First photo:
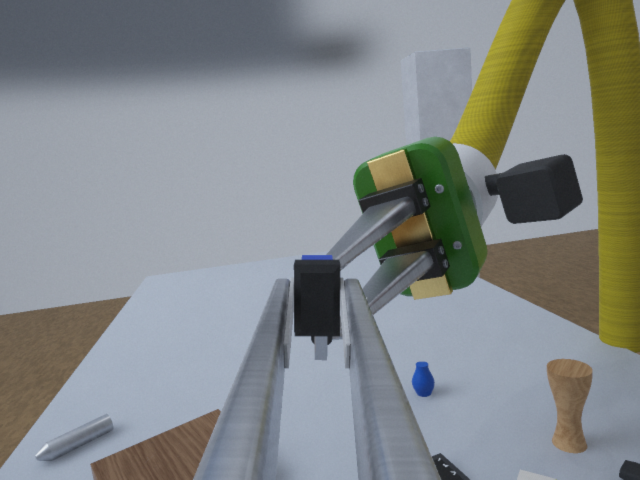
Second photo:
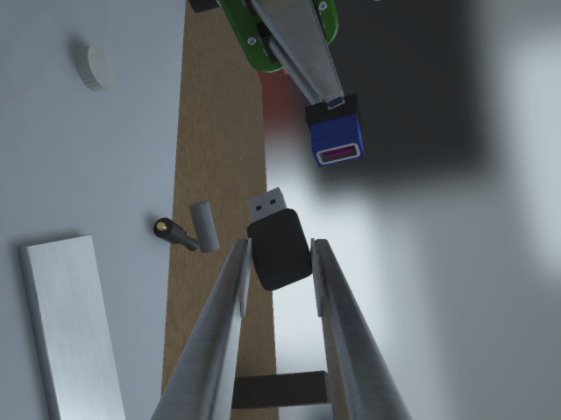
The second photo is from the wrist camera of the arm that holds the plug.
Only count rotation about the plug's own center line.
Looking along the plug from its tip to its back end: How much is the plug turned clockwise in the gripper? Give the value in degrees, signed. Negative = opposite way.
21.6
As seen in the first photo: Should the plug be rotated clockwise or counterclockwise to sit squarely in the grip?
Counterclockwise
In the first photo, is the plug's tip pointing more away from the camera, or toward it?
Toward
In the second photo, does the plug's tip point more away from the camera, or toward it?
Away
